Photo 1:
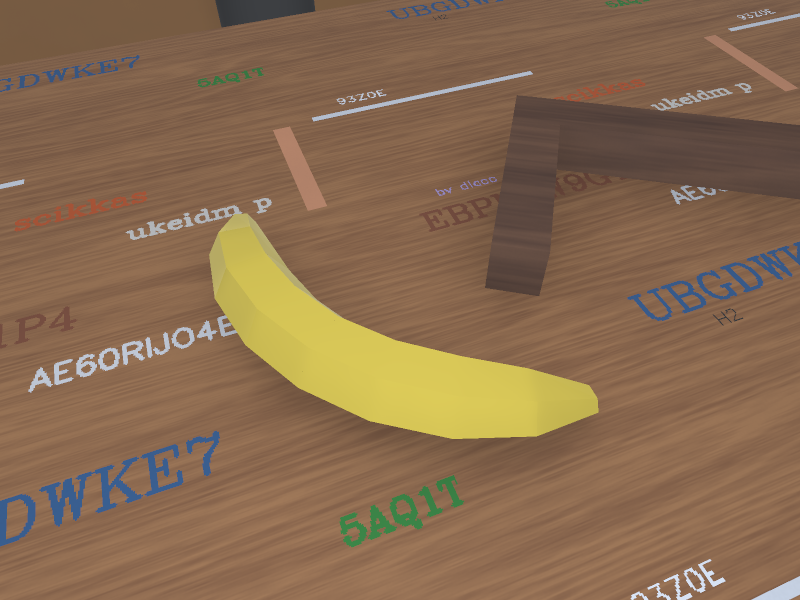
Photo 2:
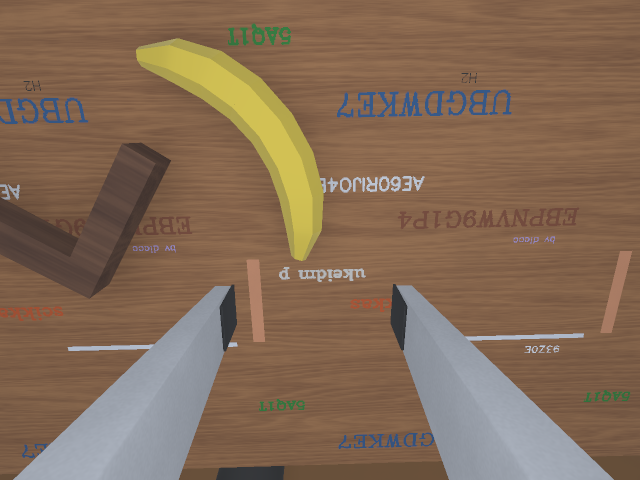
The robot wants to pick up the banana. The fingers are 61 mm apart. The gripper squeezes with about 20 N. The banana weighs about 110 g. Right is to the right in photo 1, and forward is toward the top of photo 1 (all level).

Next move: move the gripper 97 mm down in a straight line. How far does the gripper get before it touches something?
All the way
